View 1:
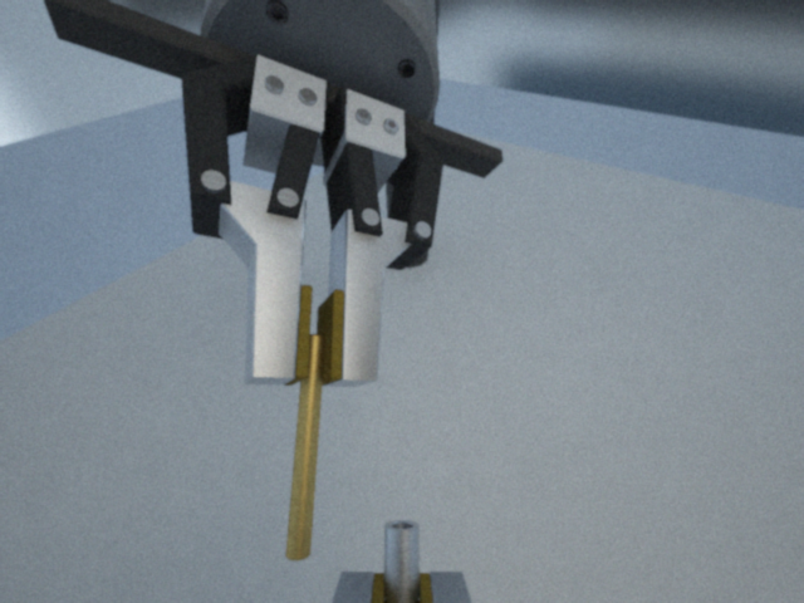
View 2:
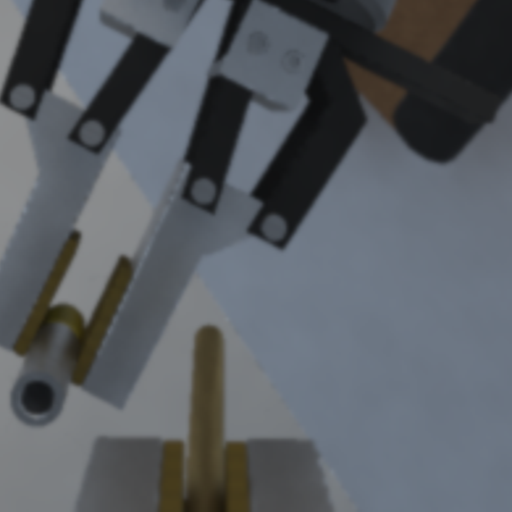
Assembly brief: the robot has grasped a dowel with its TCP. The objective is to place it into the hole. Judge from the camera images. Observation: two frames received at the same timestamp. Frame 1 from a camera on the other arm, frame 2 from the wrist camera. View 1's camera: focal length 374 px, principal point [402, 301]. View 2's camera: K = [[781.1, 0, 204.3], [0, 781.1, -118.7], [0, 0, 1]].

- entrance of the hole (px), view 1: [401, 525]
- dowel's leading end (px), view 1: [297, 556]
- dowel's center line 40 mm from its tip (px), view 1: [313, 356]
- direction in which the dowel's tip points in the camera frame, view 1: [-0.01, 0.96, -0.28]
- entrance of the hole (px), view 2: [37, 399]
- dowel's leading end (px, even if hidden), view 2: [209, 338]
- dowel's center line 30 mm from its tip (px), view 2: [205, 467]
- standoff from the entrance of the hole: 0 mm
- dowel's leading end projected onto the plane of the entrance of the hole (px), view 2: [209, 338]
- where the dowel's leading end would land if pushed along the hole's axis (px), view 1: [297, 557]

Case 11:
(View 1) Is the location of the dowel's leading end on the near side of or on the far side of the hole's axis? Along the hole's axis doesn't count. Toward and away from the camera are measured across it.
near side

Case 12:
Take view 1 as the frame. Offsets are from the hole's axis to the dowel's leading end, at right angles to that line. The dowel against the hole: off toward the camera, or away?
toward the camera

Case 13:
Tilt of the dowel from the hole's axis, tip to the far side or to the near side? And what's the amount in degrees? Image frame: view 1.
near side, 0.3°
